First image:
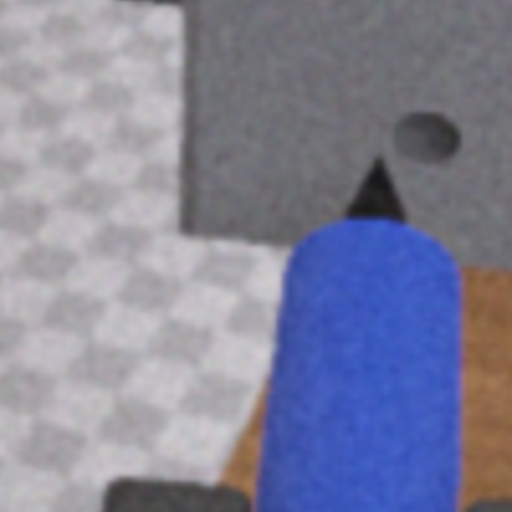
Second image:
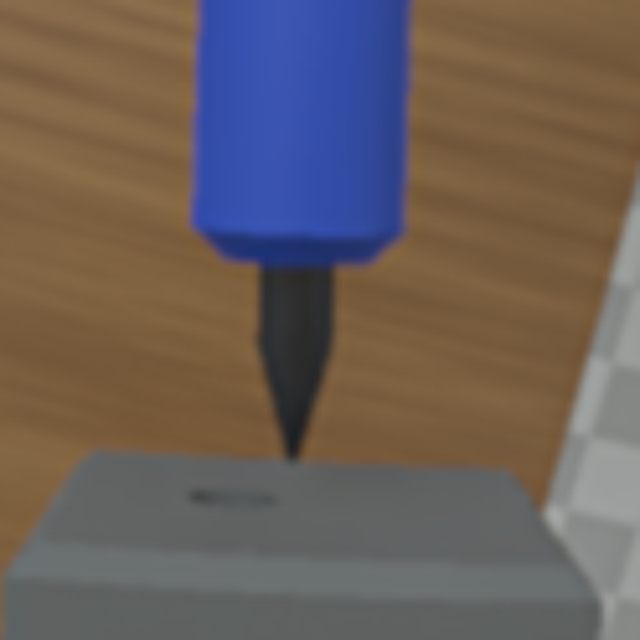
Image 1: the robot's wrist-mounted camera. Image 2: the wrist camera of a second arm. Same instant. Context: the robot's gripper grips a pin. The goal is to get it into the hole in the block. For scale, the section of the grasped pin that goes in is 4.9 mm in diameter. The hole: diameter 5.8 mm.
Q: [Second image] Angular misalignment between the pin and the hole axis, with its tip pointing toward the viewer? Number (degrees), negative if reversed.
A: 0
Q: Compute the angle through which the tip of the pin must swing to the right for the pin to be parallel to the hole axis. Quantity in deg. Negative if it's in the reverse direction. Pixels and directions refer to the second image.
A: -1
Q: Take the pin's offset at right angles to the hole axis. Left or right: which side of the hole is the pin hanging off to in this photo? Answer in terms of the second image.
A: right
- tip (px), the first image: [379, 159]
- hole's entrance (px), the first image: [426, 138]
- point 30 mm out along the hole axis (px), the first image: [407, 408]
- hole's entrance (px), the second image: [233, 498]
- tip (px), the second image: [292, 461]
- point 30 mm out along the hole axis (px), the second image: [256, 28]
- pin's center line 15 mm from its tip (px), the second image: [298, 229]
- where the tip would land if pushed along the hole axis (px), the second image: [290, 499]
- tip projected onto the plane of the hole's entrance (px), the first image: [381, 140]
